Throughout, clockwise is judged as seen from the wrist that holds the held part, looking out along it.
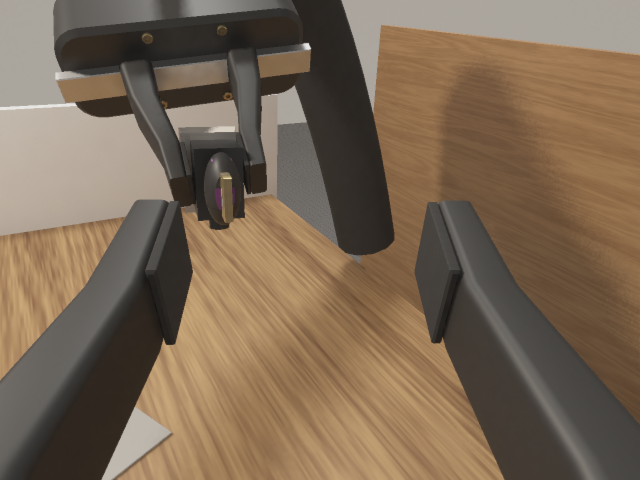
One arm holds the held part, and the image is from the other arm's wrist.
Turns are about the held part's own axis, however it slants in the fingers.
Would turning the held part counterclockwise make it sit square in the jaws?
No
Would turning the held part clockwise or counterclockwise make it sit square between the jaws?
Clockwise
